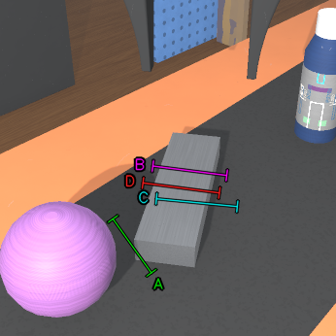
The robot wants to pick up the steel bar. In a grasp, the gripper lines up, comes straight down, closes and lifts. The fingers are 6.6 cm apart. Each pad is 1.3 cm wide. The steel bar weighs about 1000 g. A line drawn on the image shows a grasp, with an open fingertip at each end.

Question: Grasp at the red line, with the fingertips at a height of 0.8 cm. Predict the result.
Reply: It's held firmly, and lifts cleanly.
